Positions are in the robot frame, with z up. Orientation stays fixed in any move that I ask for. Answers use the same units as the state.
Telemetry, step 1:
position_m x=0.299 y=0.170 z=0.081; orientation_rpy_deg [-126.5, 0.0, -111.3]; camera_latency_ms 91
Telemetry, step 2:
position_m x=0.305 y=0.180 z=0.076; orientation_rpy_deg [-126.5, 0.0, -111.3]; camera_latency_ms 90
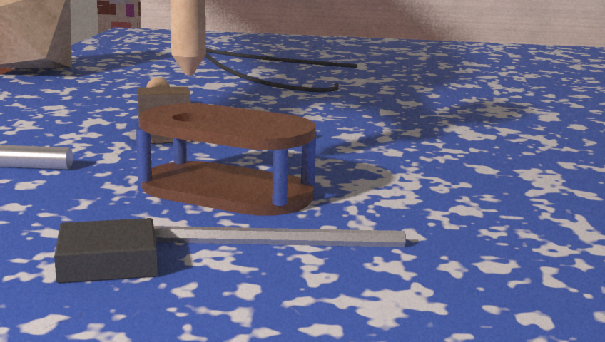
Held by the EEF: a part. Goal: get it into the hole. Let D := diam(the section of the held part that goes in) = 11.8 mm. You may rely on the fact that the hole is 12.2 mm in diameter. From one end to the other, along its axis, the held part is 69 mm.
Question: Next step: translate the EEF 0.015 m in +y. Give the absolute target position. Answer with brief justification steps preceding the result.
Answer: Now at x=0.305 y=0.180 z=0.076
Move by x=0.000 y=0.015 z=0.000
x: 0.305 + 0.000 = 0.305
y: 0.180 + 0.015 = 0.195
z: 0.076 + 0.000 = 0.076
Final answer: x=0.305 y=0.195 z=0.076
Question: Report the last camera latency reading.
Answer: 90 ms
